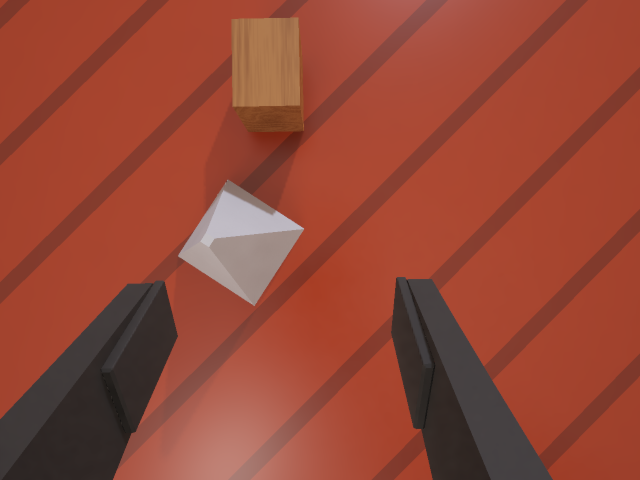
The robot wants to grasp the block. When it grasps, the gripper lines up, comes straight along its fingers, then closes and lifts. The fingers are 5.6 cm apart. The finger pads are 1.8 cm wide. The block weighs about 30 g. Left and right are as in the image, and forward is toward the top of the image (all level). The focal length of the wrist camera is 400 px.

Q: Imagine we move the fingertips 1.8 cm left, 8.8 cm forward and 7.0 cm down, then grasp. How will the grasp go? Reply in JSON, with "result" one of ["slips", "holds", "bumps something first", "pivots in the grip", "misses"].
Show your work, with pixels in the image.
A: Open fingertips: [193, 80] and [322, 78]
Their height above the table: 4.9 cm
Way in: clear.
Between the pads: nothing. They close 0.6 cm short of it.
Answer: {"result": "misses"}
